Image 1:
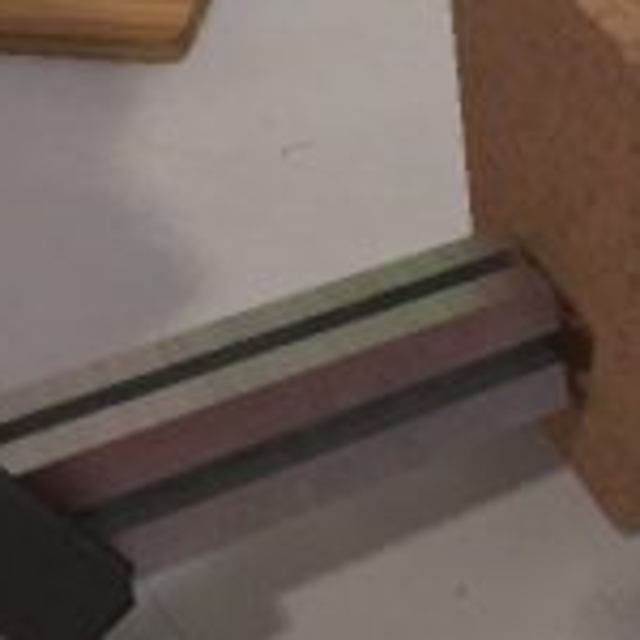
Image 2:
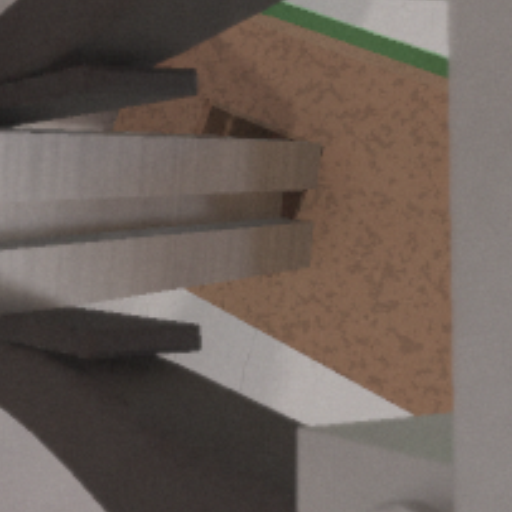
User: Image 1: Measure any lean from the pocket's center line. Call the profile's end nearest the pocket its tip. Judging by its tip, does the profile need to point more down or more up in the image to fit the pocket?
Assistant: up
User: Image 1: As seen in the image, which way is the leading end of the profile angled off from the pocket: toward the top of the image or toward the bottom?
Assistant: bottom
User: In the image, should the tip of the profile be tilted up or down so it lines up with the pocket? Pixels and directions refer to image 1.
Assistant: up
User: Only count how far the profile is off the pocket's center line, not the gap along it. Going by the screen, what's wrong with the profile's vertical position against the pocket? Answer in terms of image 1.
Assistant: It's high
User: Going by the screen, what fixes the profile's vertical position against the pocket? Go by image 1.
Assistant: Bring it lower
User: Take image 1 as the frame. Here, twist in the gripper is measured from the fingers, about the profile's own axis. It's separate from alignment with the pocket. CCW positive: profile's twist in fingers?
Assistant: -7°
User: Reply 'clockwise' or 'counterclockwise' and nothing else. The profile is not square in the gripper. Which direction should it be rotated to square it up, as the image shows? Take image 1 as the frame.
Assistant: counterclockwise
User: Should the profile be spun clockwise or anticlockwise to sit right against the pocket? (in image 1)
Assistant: clockwise
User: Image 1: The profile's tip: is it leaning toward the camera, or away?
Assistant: away
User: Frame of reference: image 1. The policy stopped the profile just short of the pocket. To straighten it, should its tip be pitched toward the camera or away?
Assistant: Its tip should be pitched toward the camera.
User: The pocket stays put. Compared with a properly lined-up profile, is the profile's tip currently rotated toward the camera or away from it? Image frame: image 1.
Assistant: The tip is rotated 2° away from the camera.
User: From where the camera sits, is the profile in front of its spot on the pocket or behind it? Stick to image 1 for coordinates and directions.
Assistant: in front
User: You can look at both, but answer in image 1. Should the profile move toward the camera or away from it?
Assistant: away
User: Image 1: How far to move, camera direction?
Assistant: 3.4 mm away from the camera.
